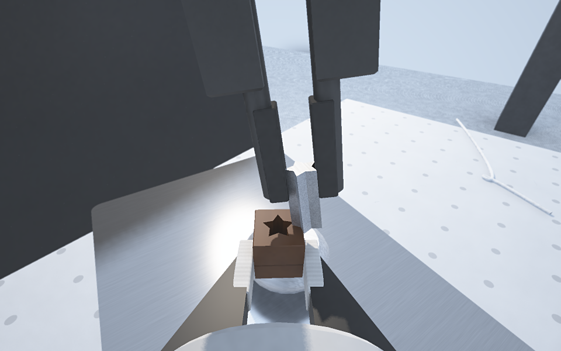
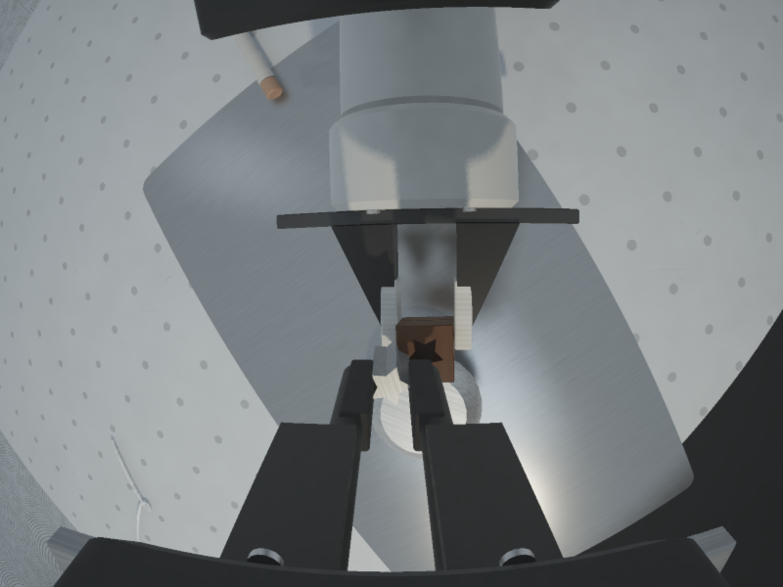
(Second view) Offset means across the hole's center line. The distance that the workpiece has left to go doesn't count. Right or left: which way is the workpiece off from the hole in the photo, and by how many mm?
Left, 13.5 mm
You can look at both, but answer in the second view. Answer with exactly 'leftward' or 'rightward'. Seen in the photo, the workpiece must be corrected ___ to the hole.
rightward
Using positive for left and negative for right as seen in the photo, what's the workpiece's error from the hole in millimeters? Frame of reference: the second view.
+13.5 mm
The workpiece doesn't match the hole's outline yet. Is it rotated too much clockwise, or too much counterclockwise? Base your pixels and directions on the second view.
It's rotated too much counterclockwise.
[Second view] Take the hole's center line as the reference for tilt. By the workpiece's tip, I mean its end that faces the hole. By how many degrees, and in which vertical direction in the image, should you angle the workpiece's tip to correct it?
7° down
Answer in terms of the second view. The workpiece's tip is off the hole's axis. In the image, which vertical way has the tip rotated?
Up
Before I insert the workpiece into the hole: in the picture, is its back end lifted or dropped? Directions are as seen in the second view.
Dropped
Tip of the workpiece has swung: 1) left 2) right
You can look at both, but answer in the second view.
1
